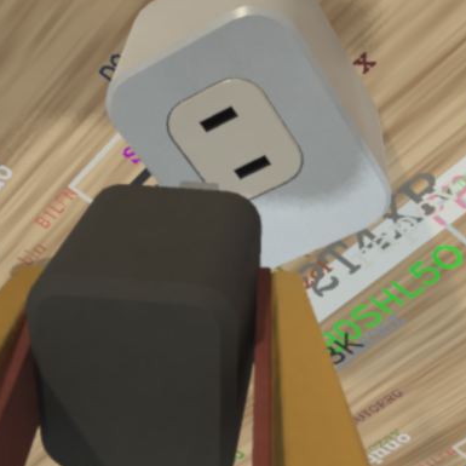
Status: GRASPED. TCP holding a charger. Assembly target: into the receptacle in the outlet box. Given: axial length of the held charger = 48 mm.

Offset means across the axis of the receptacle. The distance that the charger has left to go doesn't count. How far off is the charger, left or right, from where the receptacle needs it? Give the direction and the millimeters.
4.6 mm left
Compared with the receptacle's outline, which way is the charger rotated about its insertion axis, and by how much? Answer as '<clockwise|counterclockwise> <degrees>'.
clockwise 32
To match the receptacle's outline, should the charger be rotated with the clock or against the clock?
against
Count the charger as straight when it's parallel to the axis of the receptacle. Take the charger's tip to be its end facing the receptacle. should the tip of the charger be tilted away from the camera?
no
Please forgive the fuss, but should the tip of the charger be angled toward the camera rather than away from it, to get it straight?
Yes
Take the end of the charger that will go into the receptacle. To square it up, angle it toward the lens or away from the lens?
Toward the lens
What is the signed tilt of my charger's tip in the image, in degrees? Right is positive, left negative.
6°
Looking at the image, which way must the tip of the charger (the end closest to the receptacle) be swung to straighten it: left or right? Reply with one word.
left
